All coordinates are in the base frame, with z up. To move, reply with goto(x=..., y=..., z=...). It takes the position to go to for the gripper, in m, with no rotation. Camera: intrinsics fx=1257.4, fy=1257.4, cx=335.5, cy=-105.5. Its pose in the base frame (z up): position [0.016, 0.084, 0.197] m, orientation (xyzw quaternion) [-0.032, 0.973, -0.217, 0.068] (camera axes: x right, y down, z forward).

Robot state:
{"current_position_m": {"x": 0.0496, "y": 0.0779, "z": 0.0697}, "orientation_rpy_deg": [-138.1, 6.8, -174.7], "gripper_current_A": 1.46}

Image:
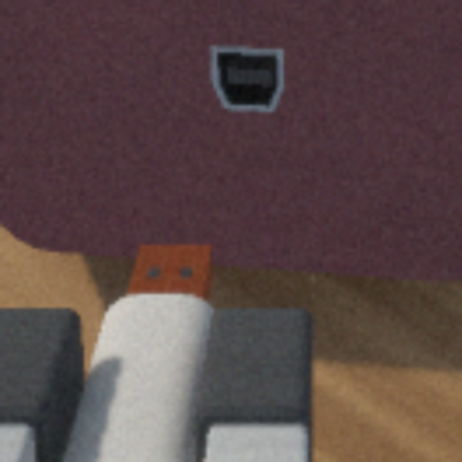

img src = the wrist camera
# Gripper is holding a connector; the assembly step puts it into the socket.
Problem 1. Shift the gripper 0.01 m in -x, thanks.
goto(x=0.0396, y=0.0779, z=0.0697)

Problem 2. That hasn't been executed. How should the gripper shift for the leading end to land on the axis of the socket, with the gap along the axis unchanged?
goto(x=0.0493, y=0.0724, z=0.0745)
